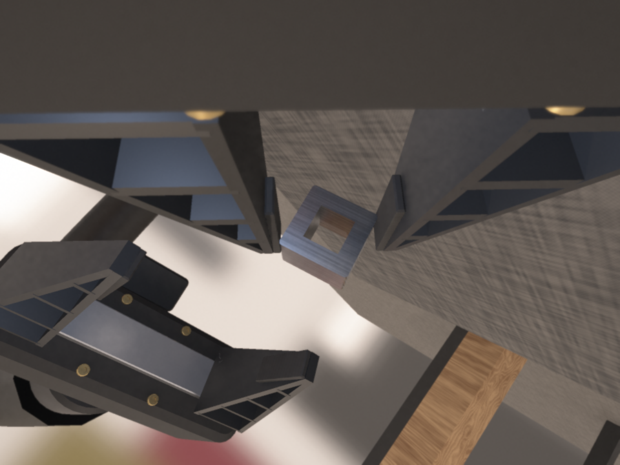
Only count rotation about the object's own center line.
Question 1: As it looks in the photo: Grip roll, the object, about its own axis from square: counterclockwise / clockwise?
Clockwise
